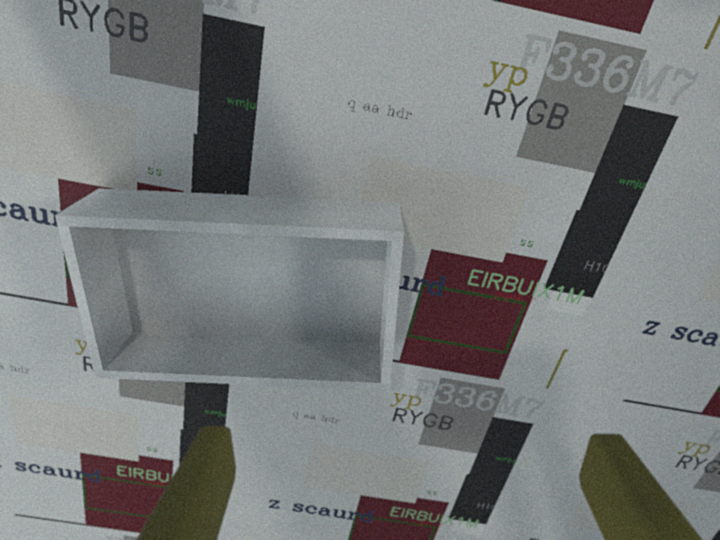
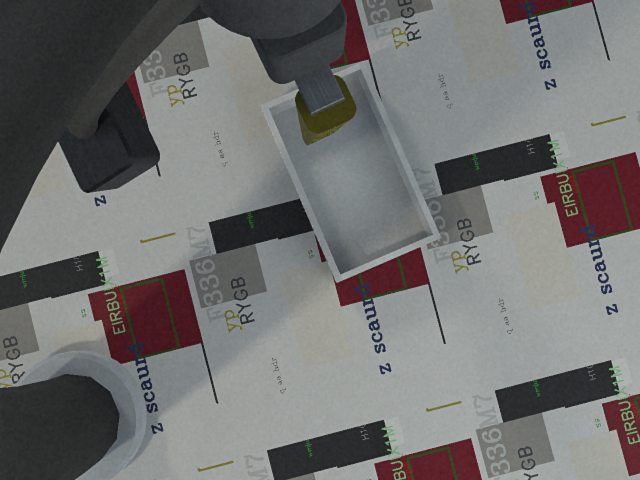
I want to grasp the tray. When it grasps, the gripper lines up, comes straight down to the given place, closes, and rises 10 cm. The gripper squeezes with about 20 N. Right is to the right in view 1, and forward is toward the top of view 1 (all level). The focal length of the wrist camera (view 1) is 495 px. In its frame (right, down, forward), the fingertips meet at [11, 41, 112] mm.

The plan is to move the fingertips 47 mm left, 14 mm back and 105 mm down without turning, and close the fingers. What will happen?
A finger hits the tray on the way in.
